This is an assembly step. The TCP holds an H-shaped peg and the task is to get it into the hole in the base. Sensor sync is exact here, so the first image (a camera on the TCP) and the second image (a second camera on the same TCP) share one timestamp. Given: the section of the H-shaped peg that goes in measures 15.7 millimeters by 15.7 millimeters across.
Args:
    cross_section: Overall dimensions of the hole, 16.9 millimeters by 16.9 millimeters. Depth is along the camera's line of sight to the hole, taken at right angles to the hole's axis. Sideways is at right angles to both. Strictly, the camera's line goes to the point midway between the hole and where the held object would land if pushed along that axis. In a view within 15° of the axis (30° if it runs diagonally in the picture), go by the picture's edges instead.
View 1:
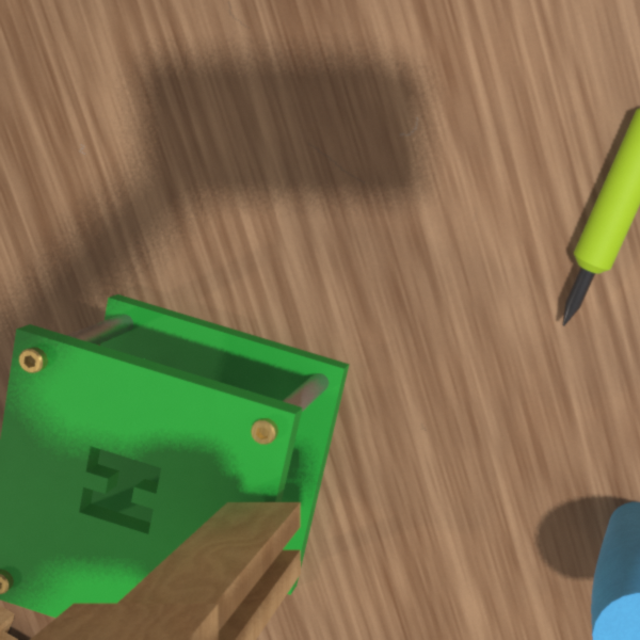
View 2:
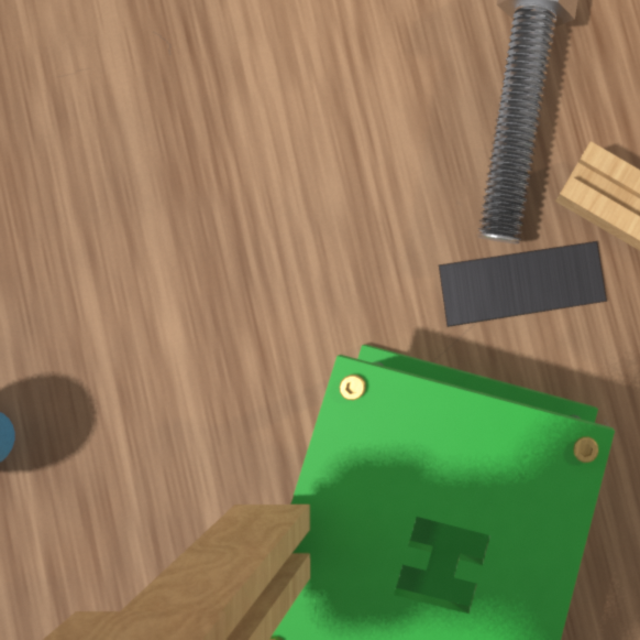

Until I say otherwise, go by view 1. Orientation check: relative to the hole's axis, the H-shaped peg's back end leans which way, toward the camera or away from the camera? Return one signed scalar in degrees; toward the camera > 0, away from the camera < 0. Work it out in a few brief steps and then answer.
If it were straight, the H-shaped peg would be seen about 42° from end-on
It's seen about 33° from end-on
Its back end leans 42 - 33 = 9° toward the camera, so its tip points away from the camera
Answer: +9

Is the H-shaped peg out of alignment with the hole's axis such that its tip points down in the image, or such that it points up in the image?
down

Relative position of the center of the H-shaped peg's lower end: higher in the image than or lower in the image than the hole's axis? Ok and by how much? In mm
lower, 29.4 mm

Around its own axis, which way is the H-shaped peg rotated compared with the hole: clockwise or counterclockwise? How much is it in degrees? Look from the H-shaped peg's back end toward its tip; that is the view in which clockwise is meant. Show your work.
Across its tip, its midline runs from [228, 538] to [300, 538]
Matched to the hole, that would run from [229, 528] to [299, 547]
So it's rolled about 16° counterclockwise
Answer: counterclockwise, 16 deg

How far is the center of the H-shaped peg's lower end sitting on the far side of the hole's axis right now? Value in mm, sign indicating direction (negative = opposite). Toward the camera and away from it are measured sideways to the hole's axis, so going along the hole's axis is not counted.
-20.7
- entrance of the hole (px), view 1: [119, 490]
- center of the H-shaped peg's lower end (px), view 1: [264, 538]
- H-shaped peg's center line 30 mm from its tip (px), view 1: [190, 623]
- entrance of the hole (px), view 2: [442, 565]
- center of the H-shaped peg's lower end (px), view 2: [272, 541]
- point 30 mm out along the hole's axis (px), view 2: [428, 633]
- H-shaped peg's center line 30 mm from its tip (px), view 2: [196, 630]
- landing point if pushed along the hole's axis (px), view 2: [277, 535]
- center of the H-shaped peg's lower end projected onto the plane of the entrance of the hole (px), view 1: [272, 528]

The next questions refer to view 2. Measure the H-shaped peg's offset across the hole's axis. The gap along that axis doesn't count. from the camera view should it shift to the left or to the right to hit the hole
to the right

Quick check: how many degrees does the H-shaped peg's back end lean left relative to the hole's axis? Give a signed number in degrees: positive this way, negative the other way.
+1
